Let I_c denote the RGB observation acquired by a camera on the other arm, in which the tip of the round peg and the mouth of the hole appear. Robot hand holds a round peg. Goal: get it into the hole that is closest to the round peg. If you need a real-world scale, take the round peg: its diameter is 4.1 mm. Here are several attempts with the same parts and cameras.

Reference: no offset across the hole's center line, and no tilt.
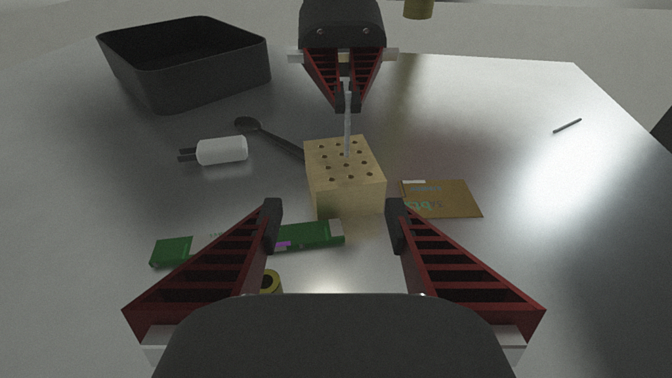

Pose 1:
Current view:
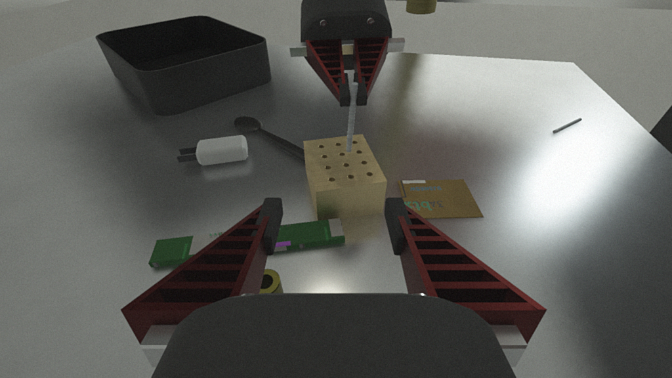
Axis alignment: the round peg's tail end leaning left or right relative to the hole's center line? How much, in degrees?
right, 3 deg
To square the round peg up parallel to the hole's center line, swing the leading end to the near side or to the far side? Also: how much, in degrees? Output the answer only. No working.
0 deg
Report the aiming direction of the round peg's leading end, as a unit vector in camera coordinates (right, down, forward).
[-0.04, 0.74, 0.67]
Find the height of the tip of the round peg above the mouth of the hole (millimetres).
15.6 mm

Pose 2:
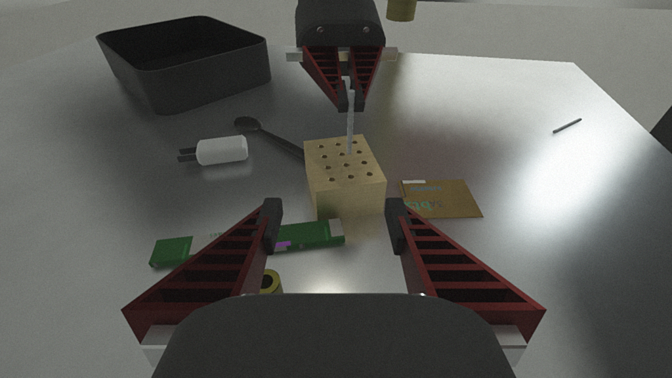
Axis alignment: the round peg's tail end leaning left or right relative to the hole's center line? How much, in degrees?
0 deg
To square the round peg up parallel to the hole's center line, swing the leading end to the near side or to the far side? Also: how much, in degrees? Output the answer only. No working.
near side, 4 deg
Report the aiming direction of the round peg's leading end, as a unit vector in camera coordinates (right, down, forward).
[0.00, 0.69, 0.72]
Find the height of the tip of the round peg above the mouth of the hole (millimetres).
10.3 mm

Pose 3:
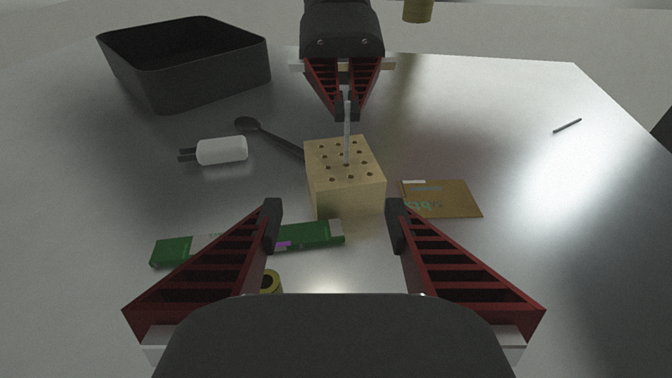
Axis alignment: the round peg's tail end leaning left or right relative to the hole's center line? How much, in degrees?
0 deg
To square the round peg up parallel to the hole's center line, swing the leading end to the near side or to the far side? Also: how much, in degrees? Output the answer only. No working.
0 deg
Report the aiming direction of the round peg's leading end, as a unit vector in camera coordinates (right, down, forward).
[0.01, 0.74, 0.67]
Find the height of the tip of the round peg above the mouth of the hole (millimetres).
0.3 mm

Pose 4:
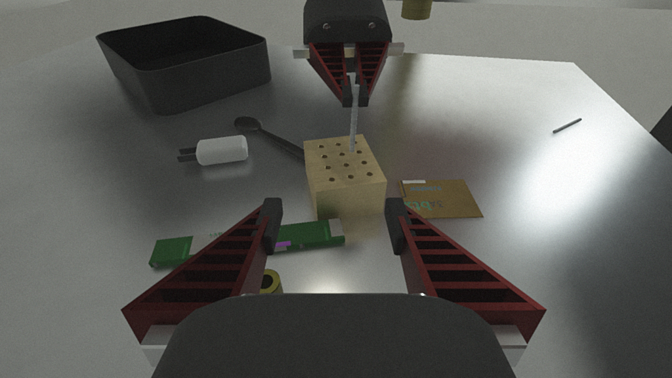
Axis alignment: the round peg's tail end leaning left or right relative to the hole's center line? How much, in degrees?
right, 1 deg
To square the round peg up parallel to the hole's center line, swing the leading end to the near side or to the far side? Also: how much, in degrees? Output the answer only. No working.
far side, 1 deg
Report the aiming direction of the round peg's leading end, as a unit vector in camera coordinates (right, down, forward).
[-0.02, 0.75, 0.66]
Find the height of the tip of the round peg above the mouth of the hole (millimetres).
11.8 mm

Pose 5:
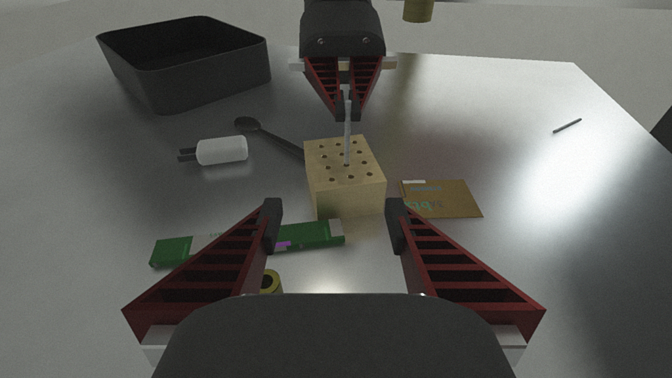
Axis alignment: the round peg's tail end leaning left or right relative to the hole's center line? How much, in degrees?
0 deg
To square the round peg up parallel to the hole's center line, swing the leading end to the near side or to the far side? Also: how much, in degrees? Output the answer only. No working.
0 deg
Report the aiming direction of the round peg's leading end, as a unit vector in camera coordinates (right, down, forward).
[0.01, 0.74, 0.67]
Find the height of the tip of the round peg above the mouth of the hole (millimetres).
2.0 mm

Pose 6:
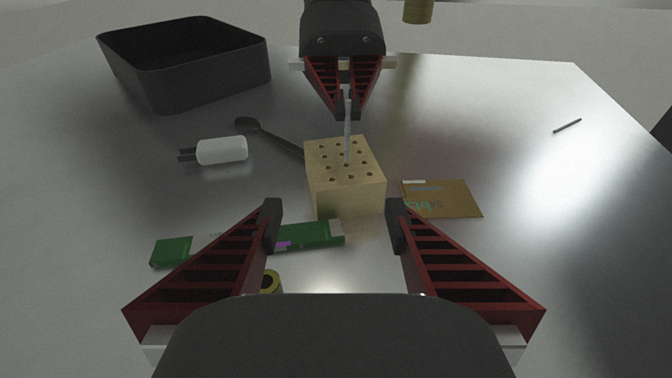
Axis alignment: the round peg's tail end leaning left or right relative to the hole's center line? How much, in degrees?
0 deg
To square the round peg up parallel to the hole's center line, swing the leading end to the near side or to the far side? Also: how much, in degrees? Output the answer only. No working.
0 deg
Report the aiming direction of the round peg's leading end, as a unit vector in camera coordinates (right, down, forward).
[0.01, 0.74, 0.67]
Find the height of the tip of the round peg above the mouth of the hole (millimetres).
2.9 mm

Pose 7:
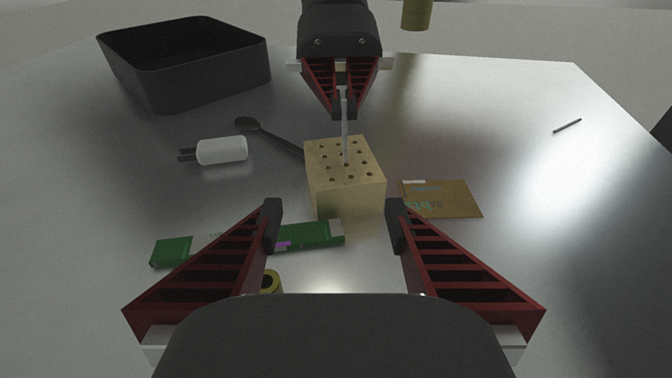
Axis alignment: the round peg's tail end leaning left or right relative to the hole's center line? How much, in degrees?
left, 2 deg
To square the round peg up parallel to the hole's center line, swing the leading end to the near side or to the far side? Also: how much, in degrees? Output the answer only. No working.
0 deg
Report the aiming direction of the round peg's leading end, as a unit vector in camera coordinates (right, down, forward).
[0.05, 0.74, 0.67]
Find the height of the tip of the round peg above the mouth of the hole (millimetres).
2.5 mm
